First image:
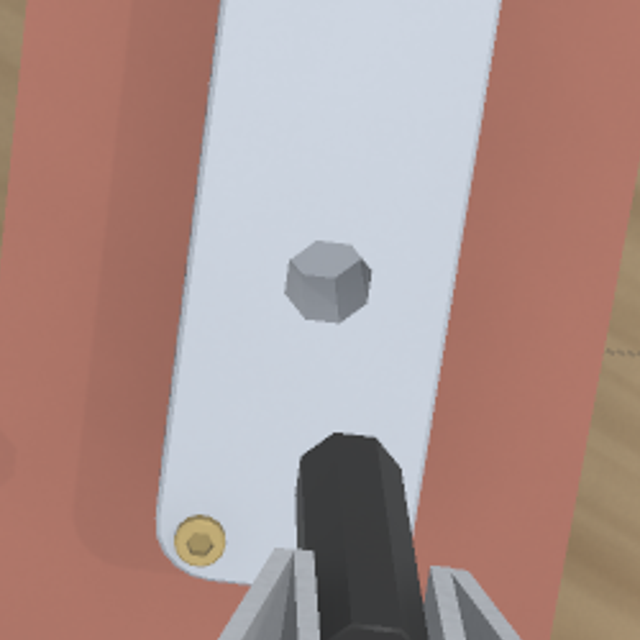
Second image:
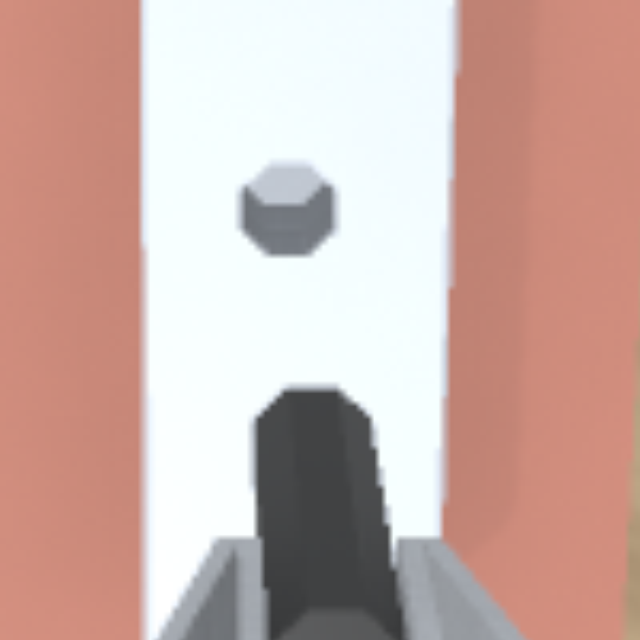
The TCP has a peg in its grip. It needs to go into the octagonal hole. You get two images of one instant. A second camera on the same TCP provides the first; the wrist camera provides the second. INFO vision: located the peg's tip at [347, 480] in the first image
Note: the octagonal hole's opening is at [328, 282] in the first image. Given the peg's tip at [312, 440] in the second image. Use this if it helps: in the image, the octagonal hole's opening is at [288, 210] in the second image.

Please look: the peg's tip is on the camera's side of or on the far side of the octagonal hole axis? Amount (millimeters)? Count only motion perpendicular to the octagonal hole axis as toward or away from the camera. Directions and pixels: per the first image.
0.0 mm
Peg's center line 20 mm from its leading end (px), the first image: [357, 576]
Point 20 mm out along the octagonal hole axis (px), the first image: [334, 339]
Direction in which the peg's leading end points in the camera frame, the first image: [0.00, -0.30, 0.95]
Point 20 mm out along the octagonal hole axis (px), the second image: [295, 277]
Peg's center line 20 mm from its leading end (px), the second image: [323, 550]
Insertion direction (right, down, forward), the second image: [0.00, -0.30, 0.95]
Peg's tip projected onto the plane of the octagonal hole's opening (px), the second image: [288, 210]
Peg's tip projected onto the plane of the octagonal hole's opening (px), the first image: [327, 282]
